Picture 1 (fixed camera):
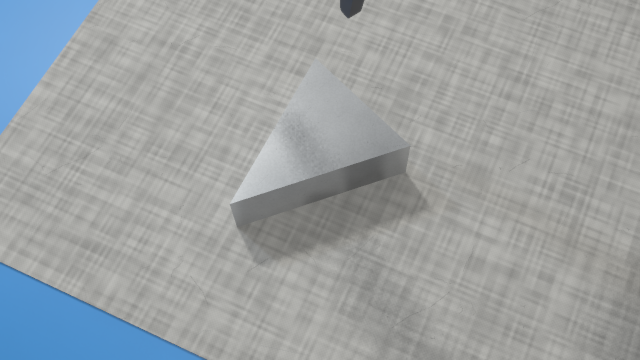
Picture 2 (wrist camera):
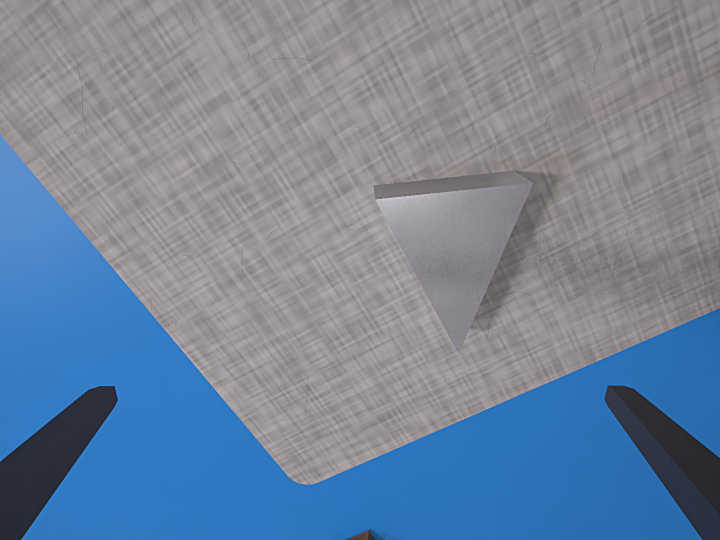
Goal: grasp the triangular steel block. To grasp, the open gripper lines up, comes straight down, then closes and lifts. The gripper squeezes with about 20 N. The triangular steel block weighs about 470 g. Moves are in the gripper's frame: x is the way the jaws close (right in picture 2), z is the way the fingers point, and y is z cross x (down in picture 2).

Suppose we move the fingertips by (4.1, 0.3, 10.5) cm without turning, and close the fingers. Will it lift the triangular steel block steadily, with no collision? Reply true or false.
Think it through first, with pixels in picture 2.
Open fingertips: (331, 244) and (581, 244)
Their height above the table: 1.8 cm
Way in: clear.
The fingers overlap it by 0.8 cm from their tips.
Width at the pads: 4.3 cm
Once gripped, the pads press on it about 20° from head-on.
Weight: about 470 g
Center of mass: (449, 240), 0.0 cm horizontally from the middle of where it's gripped
The pads can hold that.
Answer: true

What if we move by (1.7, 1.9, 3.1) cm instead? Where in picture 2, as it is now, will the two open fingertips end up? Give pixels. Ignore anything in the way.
(238, 378) and (600, 377)

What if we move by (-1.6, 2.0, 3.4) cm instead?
(131, 376) and (484, 376)
